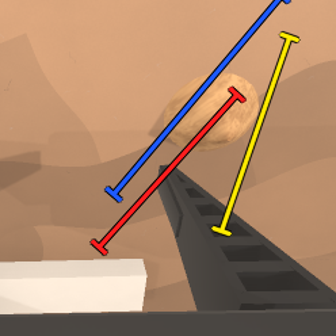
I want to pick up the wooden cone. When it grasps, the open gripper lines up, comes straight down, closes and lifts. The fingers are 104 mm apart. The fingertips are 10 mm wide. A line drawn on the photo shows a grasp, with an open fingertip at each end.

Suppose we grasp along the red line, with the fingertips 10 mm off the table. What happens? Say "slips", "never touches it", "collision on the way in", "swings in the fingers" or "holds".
slips
